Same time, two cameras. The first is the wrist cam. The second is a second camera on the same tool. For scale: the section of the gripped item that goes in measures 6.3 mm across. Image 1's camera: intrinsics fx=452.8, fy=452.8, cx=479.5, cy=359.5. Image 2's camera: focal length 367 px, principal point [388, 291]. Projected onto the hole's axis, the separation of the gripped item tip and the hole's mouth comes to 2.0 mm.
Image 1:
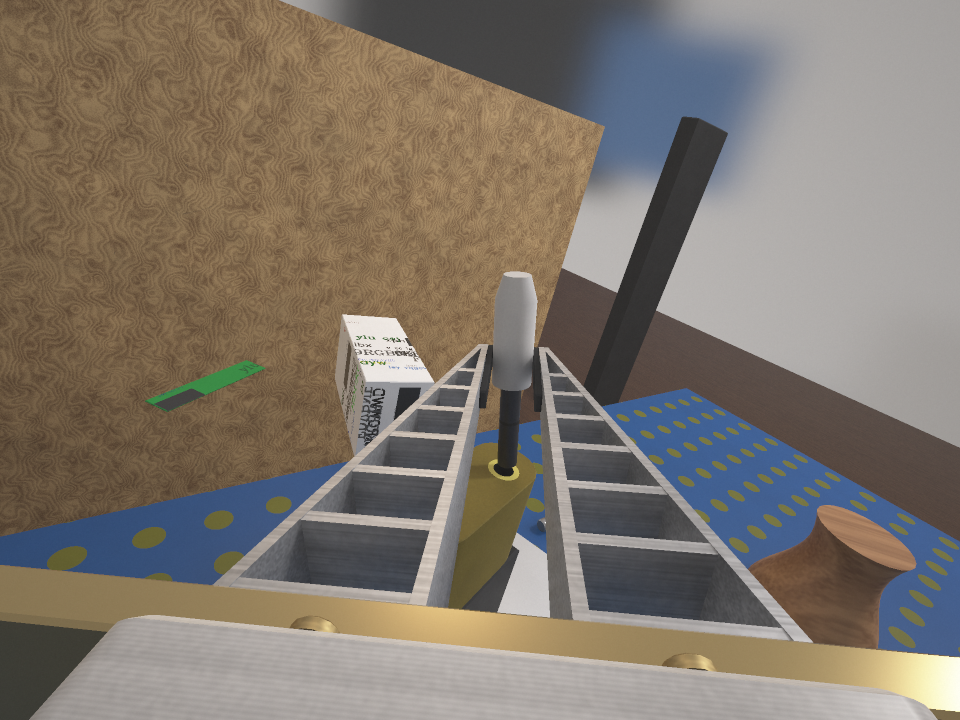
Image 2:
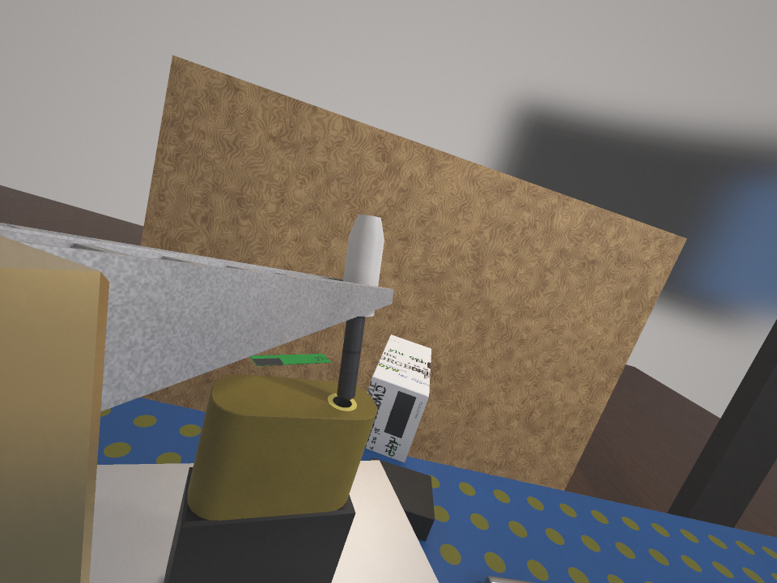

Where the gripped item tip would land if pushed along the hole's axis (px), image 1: [505, 469]
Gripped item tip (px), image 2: [345, 397]
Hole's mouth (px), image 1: [503, 469]
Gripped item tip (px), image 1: [506, 464]
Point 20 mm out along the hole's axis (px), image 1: [519, 418]
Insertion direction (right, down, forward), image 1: [-0.23, 0.89, 0.40]
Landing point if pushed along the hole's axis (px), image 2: [344, 402]
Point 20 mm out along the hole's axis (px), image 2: [358, 350]
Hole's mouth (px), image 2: [342, 402]
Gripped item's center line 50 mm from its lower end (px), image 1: [515, 318]
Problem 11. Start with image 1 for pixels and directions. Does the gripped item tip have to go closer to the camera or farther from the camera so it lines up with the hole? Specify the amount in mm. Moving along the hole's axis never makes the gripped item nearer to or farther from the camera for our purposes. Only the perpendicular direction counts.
0 mm
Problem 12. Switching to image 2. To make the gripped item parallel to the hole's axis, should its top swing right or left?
Right
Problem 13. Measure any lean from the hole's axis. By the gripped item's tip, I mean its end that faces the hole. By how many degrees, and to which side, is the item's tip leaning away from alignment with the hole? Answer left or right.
10 degrees, right
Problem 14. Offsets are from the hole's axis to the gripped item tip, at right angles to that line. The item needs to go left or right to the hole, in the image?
Left
